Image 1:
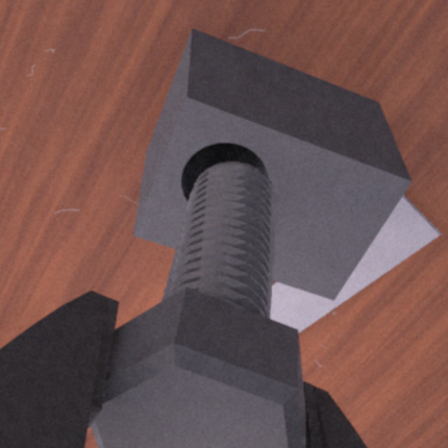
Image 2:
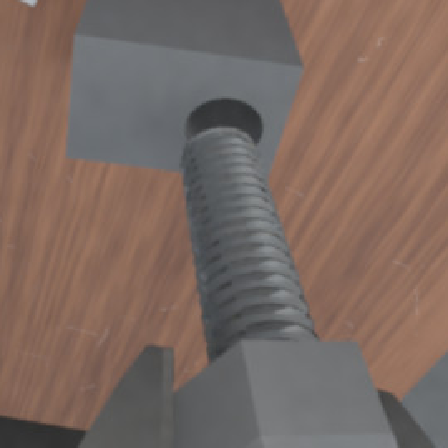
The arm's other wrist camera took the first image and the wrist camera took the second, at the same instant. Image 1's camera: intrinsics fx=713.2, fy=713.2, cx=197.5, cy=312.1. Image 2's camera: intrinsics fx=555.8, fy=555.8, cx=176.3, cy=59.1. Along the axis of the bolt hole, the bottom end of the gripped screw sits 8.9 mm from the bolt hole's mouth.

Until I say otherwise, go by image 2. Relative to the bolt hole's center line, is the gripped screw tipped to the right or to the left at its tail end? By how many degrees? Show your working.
Leading end at [218, 155]
50 mm back along its center line: [262, 346]
If it were straight, that would be at [232, 345]
The difference has a component of 29.7 px to the right
At about 5.77 px/mm, that's 29.7 / 5.77 = 5.1 mm
Its tail end leans asin(5.1 / 50) = 6° that way, so its leading end points to the left
Answer: right, 6°
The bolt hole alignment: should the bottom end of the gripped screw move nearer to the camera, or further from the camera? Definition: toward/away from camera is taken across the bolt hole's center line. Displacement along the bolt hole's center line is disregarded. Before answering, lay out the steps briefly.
Image 2: leading end at [218, 155], bolt hole at [223, 130]
Image 1: leading end at [234, 199], bolt hole at [224, 182]
Let g be the gap along the axis, d the offset away from image 2's camera, and s the offset to the right in image 2
s ≈ -2.0 mm
In image 2 it looks 6.3 mm out along the axis: 0.62 g + 0.79 d + 0.01 s = 6.3
In image 1 it looks 3.8 mm out along the axis: 0.5 g - 0.86 d - 0.12 s = 3.8
Solving: g = 8.9 mm, d = 1.0 mm
Answer: nearer
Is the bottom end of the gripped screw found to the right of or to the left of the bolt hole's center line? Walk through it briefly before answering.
Leading end at [218, 155], bolt hole at [223, 130]
Gap along the axis ≈ 8.9 mm
Pushed straight in, it lands at [216, 133]
Its miss has a component of 7.5 px to the left
Scale that way ≈ 3.8 px/mm
Offset = 7.5 / 3.8 = 2.0 mm
Answer: left
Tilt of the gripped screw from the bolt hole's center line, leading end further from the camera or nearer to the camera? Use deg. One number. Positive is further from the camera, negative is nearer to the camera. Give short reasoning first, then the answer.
If it were straight, the gripped screw would be seen about 41° from end-on
It's seen about 42° from end-on
Its tail end leans 42 - 41 = 1° further from the camera, so its leading end points nearer to the camera
Answer: -1
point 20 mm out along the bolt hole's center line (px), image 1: [225, 229]
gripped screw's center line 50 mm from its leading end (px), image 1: [210, 342]
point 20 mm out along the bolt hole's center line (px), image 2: [228, 183]
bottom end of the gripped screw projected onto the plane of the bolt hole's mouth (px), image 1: [233, 179]
